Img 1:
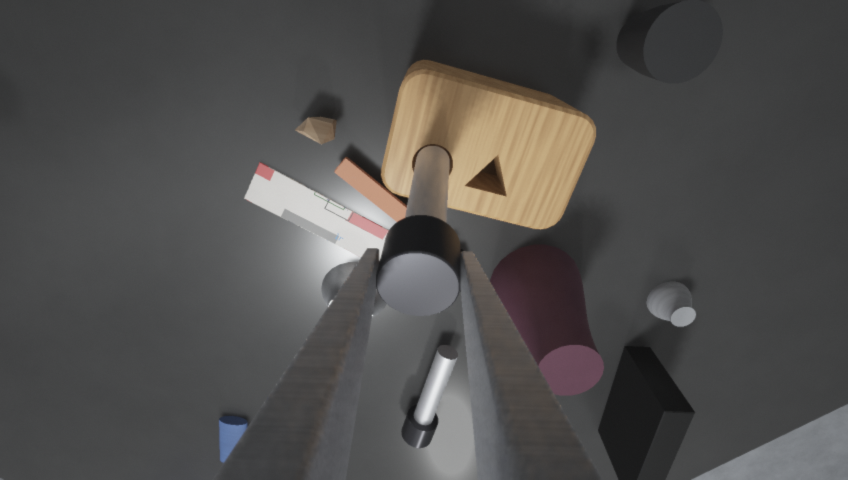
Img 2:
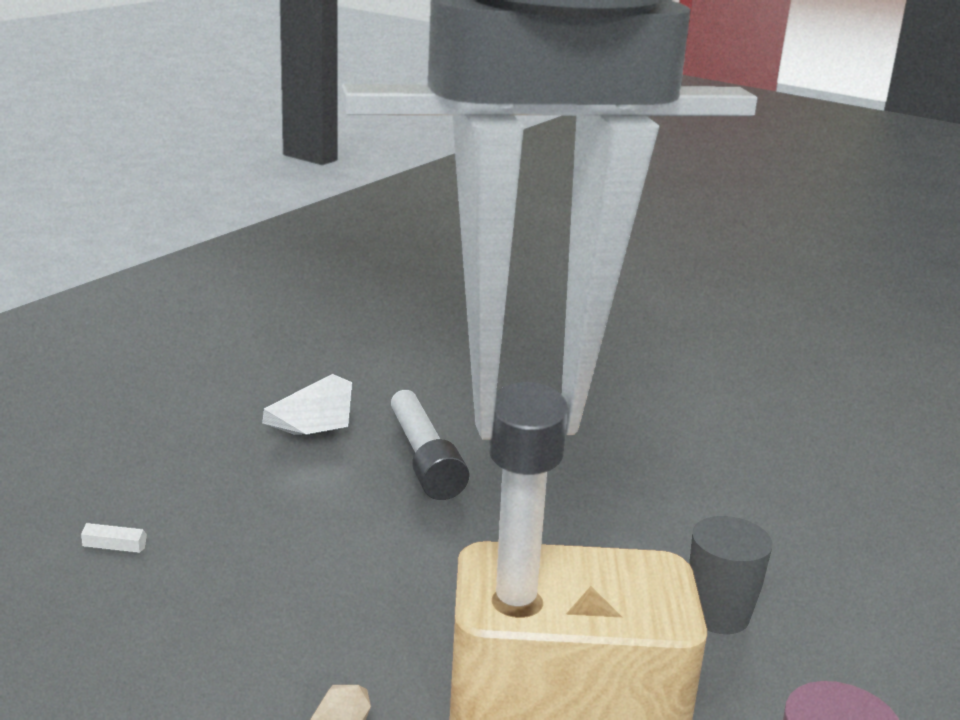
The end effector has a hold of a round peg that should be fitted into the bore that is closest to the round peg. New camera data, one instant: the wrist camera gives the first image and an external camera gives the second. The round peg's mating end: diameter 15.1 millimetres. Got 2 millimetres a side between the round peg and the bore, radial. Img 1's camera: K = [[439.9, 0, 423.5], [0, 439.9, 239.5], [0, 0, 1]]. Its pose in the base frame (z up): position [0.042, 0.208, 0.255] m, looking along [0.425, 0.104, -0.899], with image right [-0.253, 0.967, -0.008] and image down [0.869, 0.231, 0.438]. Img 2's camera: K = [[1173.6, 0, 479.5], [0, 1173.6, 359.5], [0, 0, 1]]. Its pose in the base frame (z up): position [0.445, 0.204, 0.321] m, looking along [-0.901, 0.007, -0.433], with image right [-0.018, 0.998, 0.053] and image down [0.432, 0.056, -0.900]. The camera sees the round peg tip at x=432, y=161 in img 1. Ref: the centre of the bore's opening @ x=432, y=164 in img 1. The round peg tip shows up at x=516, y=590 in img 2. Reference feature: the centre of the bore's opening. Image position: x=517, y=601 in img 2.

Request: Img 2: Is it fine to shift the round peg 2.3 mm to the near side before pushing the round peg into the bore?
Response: No. Tilt the round peg's rear end 9.5 degrees to the far side, pivoting on its tip. Then make that move, and push it straight in.
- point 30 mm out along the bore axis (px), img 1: x=433, y=185
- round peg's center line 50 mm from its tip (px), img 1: x=425, y=220
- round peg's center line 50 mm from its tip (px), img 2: x=523, y=487
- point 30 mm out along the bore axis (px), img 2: x=523, y=532
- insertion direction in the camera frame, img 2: [-0.05, 0.90, 0.43]
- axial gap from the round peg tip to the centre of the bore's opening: 3.2 mm
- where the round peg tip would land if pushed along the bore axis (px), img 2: x=516, y=597
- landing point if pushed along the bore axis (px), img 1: x=432, y=159
